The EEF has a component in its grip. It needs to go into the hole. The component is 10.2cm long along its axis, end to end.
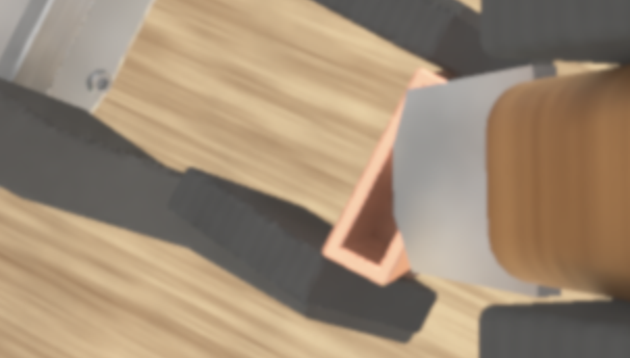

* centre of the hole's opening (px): (401,176)
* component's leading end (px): (398,180)
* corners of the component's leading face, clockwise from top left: (392,145), (401,145), (403,214), (394,214)
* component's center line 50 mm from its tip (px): (578,181)
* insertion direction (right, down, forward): [0.00, -0.03, 1.00]
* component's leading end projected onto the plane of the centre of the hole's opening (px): (416,178)

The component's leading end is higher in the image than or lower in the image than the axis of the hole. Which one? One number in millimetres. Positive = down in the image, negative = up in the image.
0

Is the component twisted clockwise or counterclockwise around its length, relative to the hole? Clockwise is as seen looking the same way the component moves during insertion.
counterclockwise

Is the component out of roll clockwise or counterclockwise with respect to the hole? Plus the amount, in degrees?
counterclockwise, 29°

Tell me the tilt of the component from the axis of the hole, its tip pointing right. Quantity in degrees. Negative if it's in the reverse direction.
-24
